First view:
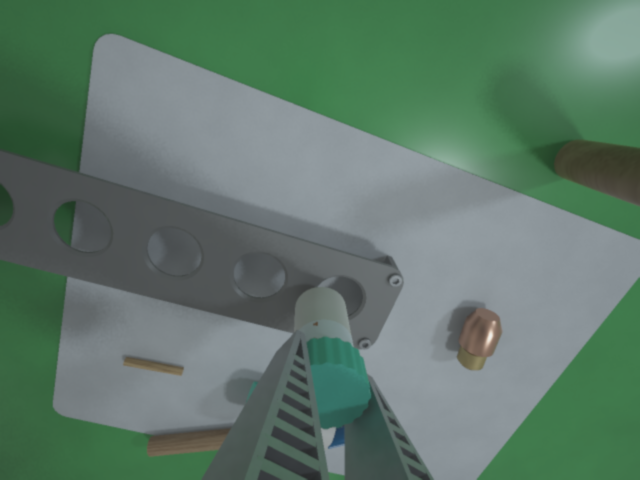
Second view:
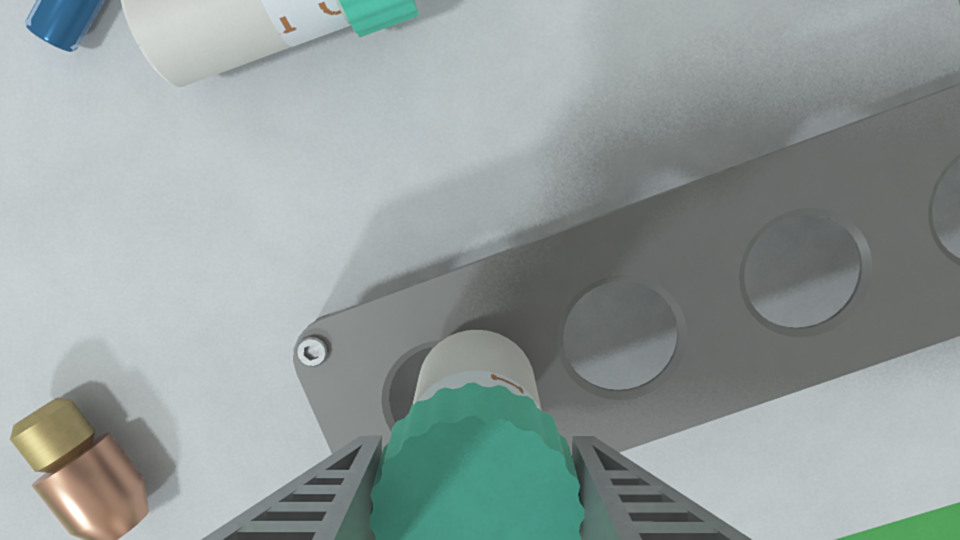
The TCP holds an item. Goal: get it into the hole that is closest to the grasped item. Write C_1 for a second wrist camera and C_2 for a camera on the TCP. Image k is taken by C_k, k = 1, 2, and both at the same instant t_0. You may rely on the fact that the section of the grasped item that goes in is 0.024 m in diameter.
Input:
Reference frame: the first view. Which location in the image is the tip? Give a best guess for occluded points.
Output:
[320, 307]
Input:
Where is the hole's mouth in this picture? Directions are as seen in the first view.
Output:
[338, 299]
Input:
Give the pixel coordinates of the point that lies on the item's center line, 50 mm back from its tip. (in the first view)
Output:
[326, 389]
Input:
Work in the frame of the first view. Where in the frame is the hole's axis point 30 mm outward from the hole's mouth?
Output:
[344, 339]
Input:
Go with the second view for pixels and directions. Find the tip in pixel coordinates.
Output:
[476, 384]
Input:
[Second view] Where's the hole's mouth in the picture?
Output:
[445, 401]
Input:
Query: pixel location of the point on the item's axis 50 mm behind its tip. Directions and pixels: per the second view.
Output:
[476, 505]
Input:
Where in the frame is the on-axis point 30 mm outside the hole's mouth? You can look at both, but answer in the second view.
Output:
[438, 463]
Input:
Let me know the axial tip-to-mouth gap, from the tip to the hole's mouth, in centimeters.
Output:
0.62 cm
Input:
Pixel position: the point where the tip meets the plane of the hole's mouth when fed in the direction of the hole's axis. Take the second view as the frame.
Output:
[476, 374]
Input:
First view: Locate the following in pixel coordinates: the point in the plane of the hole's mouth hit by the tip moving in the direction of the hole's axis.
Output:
[319, 300]
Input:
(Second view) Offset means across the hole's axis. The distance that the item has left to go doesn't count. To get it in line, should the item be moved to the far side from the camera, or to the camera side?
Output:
To the far side from the camera, 6.5 mm.
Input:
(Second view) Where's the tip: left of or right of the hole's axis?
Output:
Right
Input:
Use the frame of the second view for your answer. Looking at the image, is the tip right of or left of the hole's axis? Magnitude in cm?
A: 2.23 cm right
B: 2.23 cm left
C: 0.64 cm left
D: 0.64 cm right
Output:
D
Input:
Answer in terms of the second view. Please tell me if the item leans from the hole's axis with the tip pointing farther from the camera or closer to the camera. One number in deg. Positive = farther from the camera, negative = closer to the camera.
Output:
0
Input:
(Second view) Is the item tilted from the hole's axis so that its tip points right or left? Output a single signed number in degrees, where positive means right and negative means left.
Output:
0
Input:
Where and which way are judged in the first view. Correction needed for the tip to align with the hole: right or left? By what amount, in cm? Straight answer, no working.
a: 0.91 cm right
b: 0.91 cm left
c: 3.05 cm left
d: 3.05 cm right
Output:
a
